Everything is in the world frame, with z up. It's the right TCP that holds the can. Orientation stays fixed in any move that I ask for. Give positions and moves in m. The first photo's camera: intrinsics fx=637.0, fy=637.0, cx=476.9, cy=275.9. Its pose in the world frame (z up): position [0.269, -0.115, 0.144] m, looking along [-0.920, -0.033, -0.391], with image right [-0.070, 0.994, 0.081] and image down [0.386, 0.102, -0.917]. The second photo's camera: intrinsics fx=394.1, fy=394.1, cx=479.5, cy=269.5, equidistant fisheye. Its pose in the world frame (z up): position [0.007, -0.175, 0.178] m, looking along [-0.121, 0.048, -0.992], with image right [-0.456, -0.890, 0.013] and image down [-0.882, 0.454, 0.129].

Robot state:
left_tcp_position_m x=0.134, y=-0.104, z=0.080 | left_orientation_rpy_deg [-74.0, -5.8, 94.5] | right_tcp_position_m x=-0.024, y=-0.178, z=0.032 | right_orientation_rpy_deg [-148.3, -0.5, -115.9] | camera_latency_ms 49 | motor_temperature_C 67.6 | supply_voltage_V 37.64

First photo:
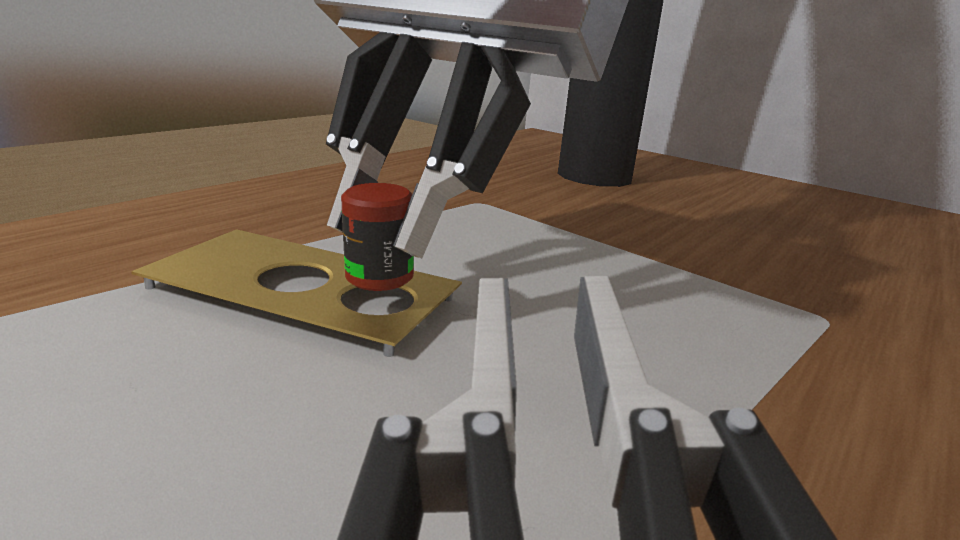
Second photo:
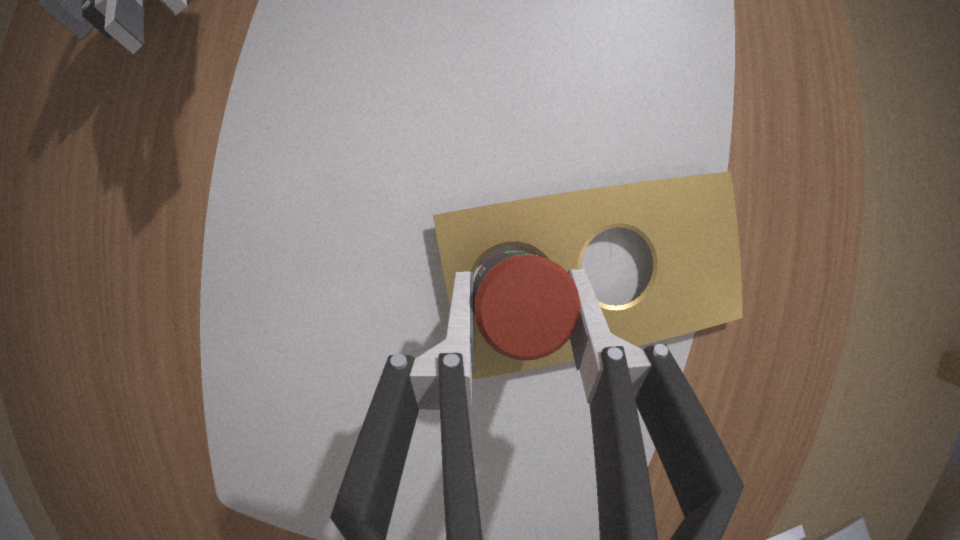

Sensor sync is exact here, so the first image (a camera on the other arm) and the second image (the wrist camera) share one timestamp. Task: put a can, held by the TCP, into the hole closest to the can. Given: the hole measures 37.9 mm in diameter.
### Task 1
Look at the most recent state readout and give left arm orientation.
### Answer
[-74.0, -5.8, 94.5]
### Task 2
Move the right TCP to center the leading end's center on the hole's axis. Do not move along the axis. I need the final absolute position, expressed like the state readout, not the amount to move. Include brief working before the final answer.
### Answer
Now at x=-0.024, y=-0.178, z=0.032
Move by x=-0.001, y=-0.001, z=0.000
x: -0.024 - 0.001 = -0.025
y: -0.178 - 0.001 = -0.179
z: 0.032 + 0.000 = 0.032
Final answer: x=-0.025, y=-0.179, z=0.032
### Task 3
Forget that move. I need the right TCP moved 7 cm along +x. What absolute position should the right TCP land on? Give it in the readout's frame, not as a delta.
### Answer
x=0.046, y=-0.178, z=0.032
